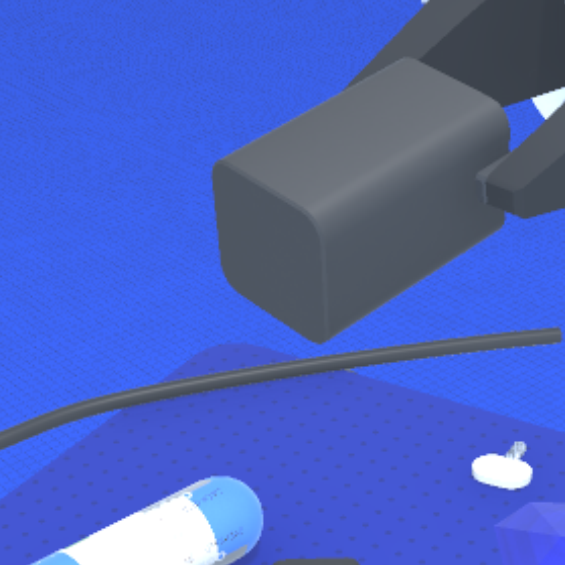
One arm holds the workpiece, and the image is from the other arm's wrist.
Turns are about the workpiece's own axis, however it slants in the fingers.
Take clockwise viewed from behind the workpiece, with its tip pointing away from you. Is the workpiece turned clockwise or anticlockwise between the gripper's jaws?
anticlockwise
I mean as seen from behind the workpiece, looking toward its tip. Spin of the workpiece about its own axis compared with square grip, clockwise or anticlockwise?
anticlockwise
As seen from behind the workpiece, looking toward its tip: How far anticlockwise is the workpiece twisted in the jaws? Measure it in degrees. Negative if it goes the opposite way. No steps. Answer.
8
